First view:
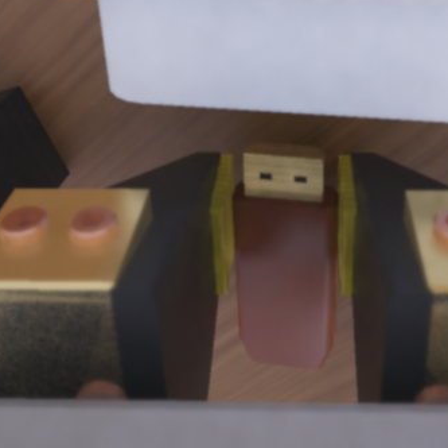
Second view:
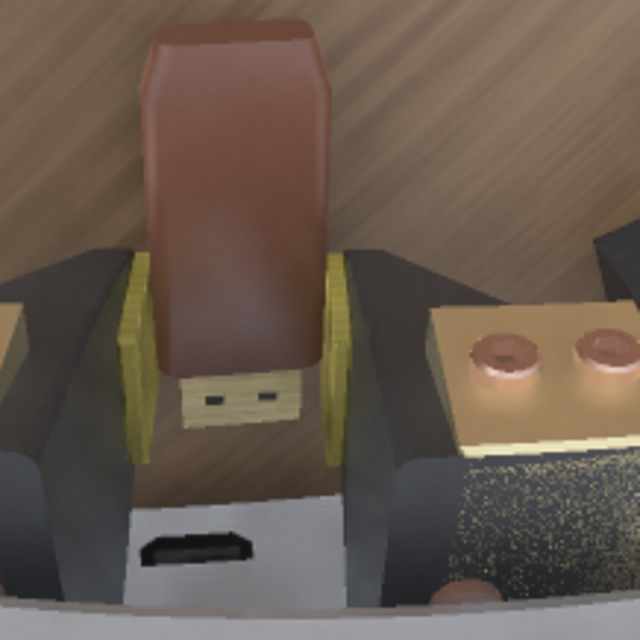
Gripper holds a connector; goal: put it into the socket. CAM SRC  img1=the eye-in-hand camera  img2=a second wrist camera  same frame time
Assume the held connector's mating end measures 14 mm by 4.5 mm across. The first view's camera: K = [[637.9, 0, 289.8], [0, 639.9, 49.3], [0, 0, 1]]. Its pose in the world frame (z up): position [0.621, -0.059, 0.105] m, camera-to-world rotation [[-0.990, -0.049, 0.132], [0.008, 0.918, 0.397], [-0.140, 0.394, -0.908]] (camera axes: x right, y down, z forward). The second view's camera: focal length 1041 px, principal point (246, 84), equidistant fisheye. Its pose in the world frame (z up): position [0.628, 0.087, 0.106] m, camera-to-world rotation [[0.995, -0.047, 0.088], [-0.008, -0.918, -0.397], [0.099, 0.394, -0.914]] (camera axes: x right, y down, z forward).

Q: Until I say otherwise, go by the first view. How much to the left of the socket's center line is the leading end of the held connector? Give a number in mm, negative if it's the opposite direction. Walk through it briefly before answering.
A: Tip at (284, 150), socket at (319, 50)
Gap along the axis ≈ 20.9 mm
Pushed straight in, it lands at (283, 40)
Its miss has a component of 36.4 px to the left
Scale that way ≈ 6.24 px/mm
Offset = 36.4 / 6.24 = 5.8 mm
=> +5.8
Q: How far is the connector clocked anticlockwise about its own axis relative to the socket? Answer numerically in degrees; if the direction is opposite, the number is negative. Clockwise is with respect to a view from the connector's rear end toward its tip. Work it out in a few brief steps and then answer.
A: Across its tip, its midline runs from (246, 147) to (324, 153)
Matched to the socket, that would run from (245, 147) to (324, 153)
So it's rolled about 1° anticlockwise
=> +1
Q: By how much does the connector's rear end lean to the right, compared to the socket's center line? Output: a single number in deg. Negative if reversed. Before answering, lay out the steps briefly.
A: Tip at (284, 150)
30 mm back along its center line: (286, 282)
If it were straight, that would be at (286, 282)
The difference has a component of 0.0 px to the left
At about 5.13 px/mm, that's 0.0 / 5.13 = 0.0 mm
Its rear end leans asin(0.0 / 30) = 0° that way
=> 0
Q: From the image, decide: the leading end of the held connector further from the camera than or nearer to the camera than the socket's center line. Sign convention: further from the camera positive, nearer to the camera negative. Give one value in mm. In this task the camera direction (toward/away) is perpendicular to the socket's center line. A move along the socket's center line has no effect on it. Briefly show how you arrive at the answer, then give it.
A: The first view: tip at (284, 150), socket at (319, 50)
The second view: tip at (239, 412), socket at (196, 548)
Let g be the gap along the axis, d the offset away from the first view's camera, and s the offset to the right in the first view
s ≈ -5.8 mm
In the first view it looks 17.6 mm out along the axis: 0.92 g - 0.4 d - 0.01 s = 17.6
In the second view it looks 16.4 mm out along the axis: 0.66 g + 0.75 d + 0.08 s = 16.4
Solving: g = 20.9 mm, d = 4.1 mm
=> +4.1
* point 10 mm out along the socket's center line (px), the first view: (319, 106)
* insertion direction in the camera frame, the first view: [-0.01, -0.92, -0.40]
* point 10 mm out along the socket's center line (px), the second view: (193, 497)
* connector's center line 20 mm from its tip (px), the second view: (237, 278)
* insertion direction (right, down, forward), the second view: [0.01, 0.92, 0.40]
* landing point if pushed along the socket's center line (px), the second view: (241, 527)
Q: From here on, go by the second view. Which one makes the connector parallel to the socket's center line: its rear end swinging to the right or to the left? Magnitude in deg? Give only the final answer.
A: 0 deg
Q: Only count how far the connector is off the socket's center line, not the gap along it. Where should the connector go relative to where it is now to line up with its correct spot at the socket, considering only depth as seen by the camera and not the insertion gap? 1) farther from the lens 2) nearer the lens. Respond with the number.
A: 2
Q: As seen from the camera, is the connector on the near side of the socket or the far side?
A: far
